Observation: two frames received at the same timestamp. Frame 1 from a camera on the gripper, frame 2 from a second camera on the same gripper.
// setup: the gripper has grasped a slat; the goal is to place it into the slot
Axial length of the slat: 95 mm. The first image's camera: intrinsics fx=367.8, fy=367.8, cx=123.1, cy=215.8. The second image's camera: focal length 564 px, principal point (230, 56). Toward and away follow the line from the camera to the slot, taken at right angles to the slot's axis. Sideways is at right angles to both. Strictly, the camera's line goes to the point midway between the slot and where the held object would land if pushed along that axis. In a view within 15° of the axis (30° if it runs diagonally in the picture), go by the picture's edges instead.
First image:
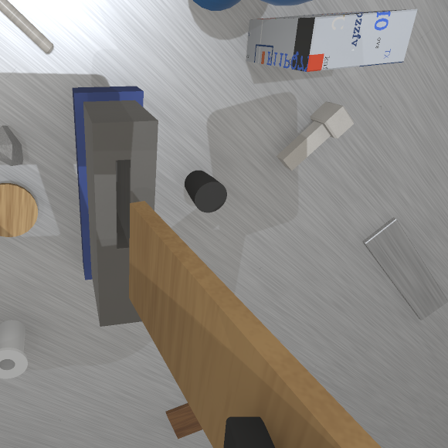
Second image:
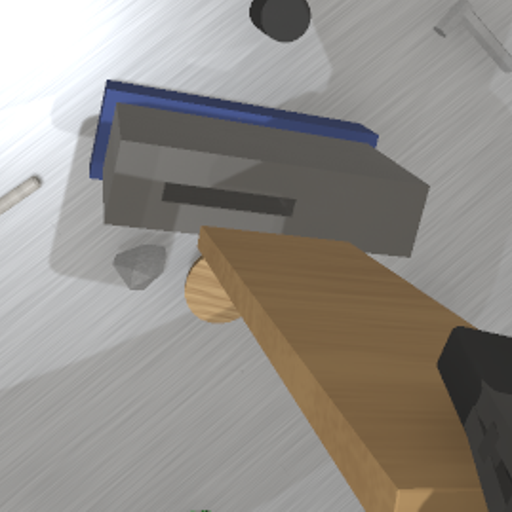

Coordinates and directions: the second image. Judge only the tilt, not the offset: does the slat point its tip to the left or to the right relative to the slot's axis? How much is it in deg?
7° left

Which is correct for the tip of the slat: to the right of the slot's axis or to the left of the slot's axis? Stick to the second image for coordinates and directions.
Right

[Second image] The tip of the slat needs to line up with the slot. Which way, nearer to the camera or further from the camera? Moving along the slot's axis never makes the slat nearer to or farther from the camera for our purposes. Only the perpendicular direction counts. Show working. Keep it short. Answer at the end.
The second image: tip at (275, 244), slot at (230, 200)
The first image: tip at (136, 252), slot at (123, 207)
Let g be the gap along the axis, d the offset away from the second image's camera, and s the offset to the right in the second image
s ≈ 4.7 mm
In the second image it looks 15.9 mm out along the axis: 0.45 g + 0.89 d - 0.03 s = 15.9
In the first image it looks -1.8 mm across the axis (right is positive): -0.93 d + 0.37 s = -1.8
Solving: g = 28.1 mm, d = 3.8 mm
Answer: Nearer

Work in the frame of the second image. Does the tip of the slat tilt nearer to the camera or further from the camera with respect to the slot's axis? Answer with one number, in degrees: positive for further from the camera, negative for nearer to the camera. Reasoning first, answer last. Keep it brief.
If it were straight, the slat would be seen about 33° from end-on
It's seen about 26° from end-on
Its tail end leans 33 - 26 = 7° nearer to the camera, so its tip points further from the camera
Answer: 7

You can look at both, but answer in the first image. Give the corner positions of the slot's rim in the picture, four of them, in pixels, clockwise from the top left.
(116, 160), (130, 160), (129, 247), (117, 249)

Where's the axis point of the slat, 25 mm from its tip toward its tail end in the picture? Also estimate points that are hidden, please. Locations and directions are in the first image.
(163, 291)

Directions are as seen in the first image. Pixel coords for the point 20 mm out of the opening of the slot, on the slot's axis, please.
(131, 228)

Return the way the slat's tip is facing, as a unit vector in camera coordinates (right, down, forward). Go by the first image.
[-0.34, -0.44, 0.83]

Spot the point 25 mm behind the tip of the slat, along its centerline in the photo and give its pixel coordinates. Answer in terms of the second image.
(312, 278)

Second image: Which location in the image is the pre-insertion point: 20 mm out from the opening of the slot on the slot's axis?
(246, 229)

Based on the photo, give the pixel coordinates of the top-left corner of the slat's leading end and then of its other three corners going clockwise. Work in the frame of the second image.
(200, 225), (348, 241), (344, 261), (196, 246)

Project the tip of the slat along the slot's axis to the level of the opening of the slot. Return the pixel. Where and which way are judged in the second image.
(249, 202)

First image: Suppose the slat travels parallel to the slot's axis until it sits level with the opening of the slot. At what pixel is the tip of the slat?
(123, 219)
